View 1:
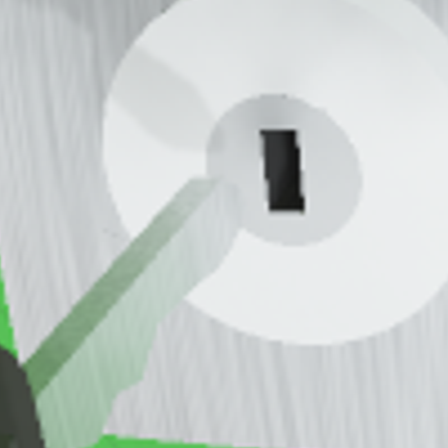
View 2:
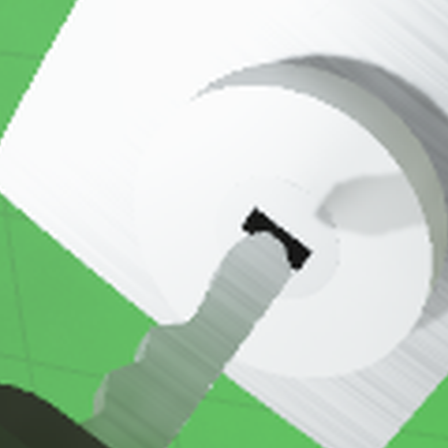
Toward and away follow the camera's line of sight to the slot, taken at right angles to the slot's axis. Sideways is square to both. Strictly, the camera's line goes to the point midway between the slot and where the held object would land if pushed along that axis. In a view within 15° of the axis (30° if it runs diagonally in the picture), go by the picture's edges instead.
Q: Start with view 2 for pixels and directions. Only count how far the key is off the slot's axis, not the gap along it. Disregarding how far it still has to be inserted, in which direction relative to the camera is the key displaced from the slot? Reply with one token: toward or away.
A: toward
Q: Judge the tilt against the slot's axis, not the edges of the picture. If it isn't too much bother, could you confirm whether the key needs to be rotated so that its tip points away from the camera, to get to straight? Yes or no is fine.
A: No
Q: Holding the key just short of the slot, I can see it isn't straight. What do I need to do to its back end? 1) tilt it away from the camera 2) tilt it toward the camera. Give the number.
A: 1
